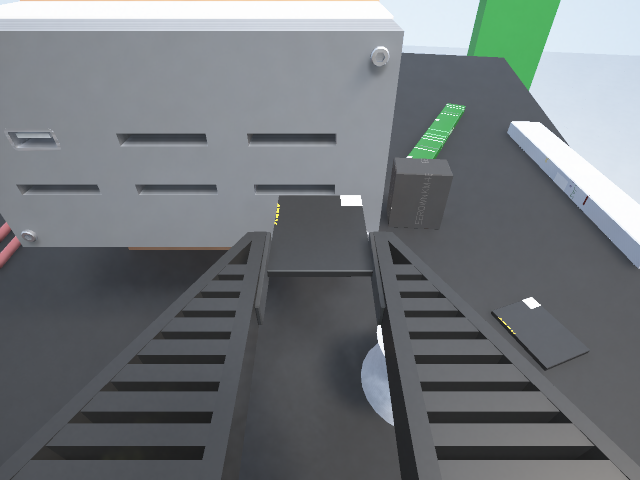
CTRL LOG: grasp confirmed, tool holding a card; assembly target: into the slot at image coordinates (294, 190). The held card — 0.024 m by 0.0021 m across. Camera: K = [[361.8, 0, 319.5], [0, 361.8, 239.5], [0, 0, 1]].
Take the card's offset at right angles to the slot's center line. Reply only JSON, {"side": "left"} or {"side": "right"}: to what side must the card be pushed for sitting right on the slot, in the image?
{"side": "left"}

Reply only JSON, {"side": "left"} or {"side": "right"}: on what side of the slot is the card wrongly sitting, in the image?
{"side": "right"}

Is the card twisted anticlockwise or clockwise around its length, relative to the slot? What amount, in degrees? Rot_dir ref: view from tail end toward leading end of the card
0°

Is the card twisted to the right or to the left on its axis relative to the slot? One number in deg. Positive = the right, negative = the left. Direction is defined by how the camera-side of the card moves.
0

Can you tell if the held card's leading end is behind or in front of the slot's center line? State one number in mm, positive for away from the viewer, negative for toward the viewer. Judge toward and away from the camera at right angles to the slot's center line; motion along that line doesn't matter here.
-3.4

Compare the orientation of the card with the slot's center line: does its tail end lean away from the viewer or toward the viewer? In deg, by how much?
0°

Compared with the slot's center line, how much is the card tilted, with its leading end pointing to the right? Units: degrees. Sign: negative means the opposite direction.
0

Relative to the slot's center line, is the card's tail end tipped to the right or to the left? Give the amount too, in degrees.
0°
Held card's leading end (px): [319, 198]
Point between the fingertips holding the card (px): [319, 241]
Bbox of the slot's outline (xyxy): [253, 184, 335, 195]
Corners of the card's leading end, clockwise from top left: [279, 195], [360, 195], [360, 201], [279, 201]
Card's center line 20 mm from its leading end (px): [319, 240]
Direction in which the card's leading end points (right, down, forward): [0.00, -0.63, 0.78]
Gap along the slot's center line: 9.4 mm
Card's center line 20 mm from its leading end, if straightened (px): [319, 241]
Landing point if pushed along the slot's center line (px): [319, 182]
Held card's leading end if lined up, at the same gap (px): [292, 206]
